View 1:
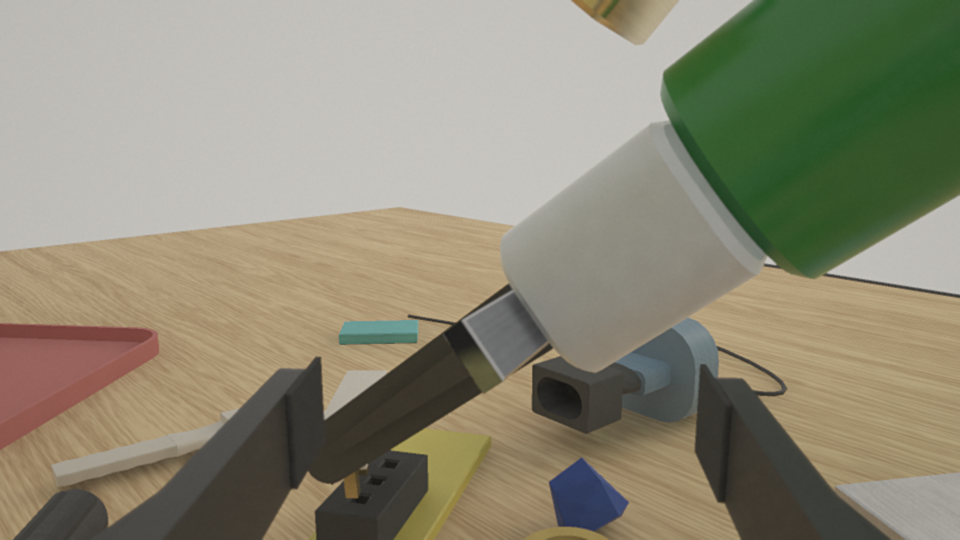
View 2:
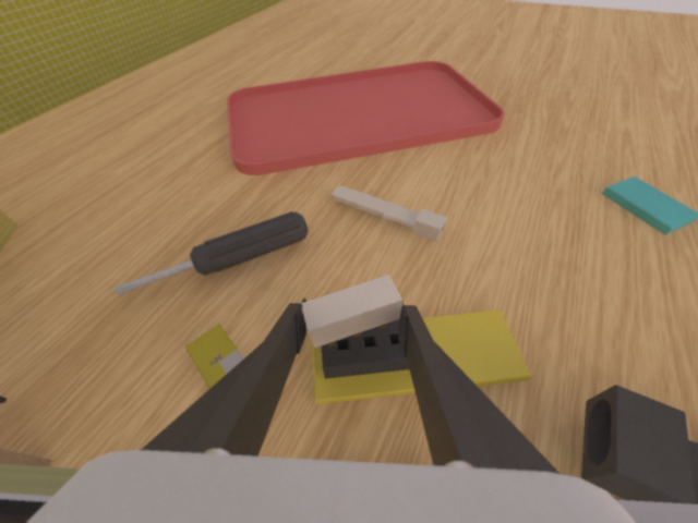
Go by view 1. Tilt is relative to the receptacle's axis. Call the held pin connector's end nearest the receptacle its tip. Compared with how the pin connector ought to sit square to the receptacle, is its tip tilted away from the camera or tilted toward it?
Away from the camera

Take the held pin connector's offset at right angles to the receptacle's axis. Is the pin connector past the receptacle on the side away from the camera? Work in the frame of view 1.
No

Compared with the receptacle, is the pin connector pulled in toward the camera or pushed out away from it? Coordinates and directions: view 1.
Pulled in

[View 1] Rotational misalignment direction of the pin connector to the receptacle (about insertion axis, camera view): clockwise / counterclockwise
counterclockwise

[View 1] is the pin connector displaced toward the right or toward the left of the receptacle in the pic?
toward the left

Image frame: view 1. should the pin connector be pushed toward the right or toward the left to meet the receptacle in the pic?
toward the right

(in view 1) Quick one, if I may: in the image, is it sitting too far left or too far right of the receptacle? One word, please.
left

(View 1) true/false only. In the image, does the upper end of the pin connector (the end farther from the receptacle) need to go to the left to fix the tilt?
false

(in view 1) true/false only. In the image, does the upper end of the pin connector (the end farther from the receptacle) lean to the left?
true

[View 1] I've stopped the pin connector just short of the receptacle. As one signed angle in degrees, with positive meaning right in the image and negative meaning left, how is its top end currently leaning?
-3.3°

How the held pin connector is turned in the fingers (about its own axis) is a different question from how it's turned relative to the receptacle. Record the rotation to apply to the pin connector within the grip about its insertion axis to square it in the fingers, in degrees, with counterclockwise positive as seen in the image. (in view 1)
-19.5°

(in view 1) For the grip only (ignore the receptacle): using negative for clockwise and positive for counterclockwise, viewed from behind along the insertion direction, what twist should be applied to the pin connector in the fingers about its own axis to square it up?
-19.5°
